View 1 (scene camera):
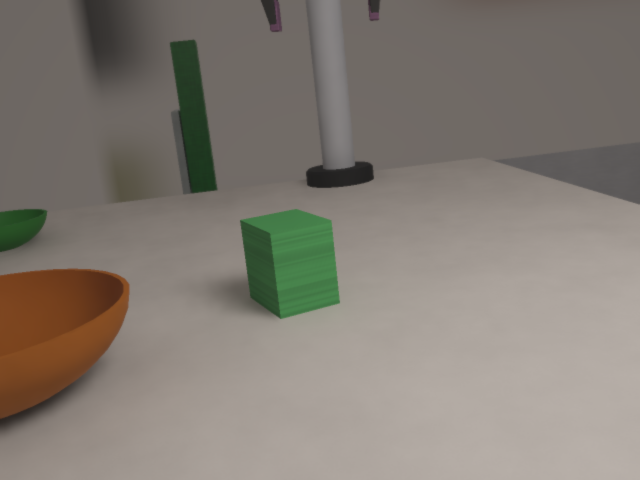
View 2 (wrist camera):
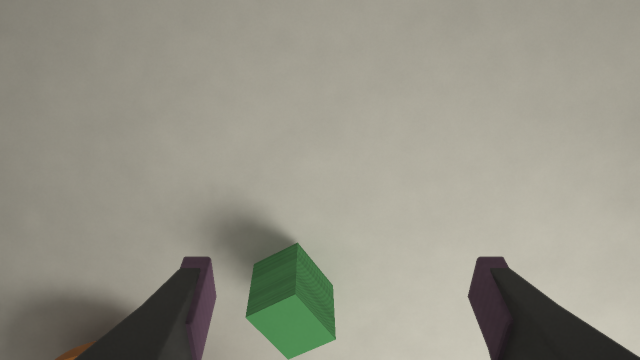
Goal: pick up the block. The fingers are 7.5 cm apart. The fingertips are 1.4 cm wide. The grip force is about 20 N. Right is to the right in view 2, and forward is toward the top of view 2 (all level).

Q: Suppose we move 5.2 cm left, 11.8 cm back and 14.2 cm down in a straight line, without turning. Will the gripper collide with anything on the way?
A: No.
